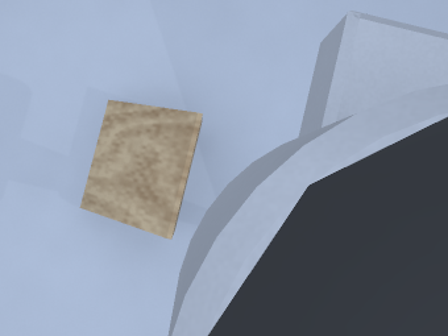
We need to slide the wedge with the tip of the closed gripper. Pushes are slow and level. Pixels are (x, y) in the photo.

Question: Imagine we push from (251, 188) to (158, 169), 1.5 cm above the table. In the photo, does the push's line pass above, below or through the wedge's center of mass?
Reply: Through it

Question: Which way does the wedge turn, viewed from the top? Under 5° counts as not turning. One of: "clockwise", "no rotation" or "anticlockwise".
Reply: no rotation
